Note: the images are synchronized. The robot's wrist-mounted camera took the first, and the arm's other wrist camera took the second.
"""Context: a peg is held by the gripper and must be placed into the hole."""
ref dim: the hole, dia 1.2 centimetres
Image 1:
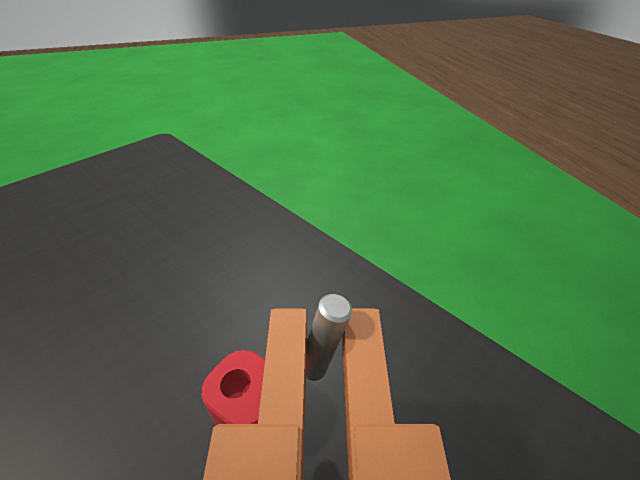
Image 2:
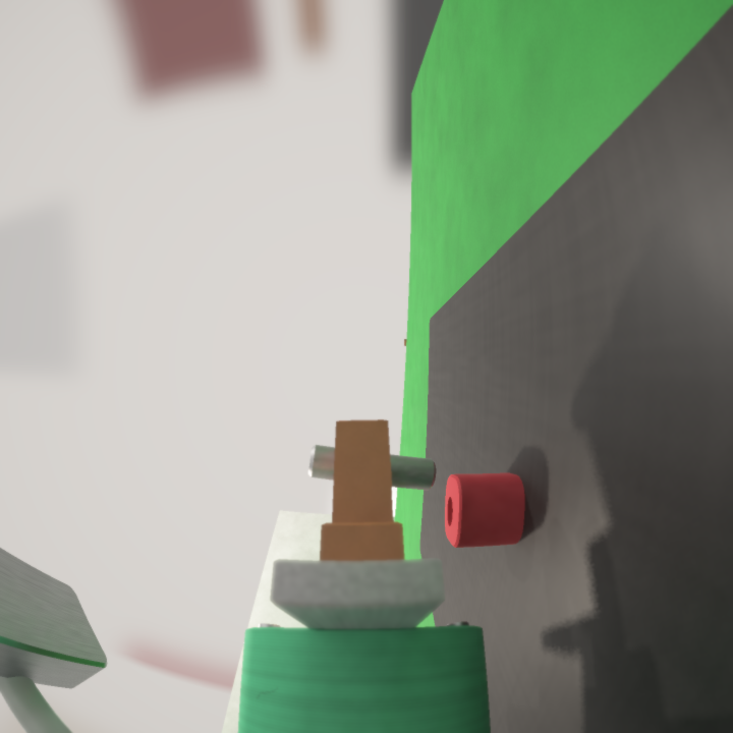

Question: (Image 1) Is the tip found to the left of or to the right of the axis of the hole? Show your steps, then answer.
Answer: Tip at (312, 368), hole at (235, 383)
Gap along the axis ≈ 11.3 mm
Pushed straight in, it lands at (312, 382)
Its miss has a component of 76.3 px to the right
Scale that way ≈ 2.59 px/mm
Offset = 76.3 / 2.59 = 29.5 mm
=> Right

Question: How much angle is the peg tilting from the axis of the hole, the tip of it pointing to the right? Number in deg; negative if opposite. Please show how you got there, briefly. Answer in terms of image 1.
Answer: Tip at (312, 368)
30 mm back along its center line: (329, 323)
If it were straight, that would be at (311, 321)
The difference has a component of 17.5 px to the right
At about 3.11 px/mm, that's 17.5 / 3.11 = 5.6 mm
Its tail end leans asin(5.6 / 30) = 11° that way, so its tip points to the left
=> -11

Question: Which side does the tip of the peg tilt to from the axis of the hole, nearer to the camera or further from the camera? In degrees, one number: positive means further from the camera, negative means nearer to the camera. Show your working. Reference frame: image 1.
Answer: Tip at (312, 368)
30 mm back along its center line: (329, 323)
If it were straight, that would be at (311, 321)
The difference has a component of 5.1 px nearer to the camera
At about 2.69 px/mm, that's 5.1 / 2.69 = 1.9 mm
Its tail end leans asin(1.9 / 30) = 4° that way, so its tip points further from the camera
=> 4

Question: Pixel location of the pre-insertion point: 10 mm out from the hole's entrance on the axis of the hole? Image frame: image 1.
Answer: (231, 370)

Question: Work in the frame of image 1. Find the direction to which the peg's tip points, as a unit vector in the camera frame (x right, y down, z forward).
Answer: [-0.20, 0.72, 0.66]

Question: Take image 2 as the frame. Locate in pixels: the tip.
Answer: (431, 474)

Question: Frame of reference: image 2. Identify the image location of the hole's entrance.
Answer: (449, 511)

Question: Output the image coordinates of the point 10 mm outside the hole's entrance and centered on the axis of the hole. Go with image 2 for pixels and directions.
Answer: (424, 511)

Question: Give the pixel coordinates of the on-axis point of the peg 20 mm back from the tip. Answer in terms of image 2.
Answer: (371, 468)

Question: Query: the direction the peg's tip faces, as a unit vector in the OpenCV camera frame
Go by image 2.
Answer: [0.98, 0.15, 0.09]

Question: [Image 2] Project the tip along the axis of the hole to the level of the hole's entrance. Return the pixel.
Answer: (465, 474)

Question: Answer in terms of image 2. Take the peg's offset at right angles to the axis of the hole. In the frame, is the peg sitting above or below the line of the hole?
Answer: Above

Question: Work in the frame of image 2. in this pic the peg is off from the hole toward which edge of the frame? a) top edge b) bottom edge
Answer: a
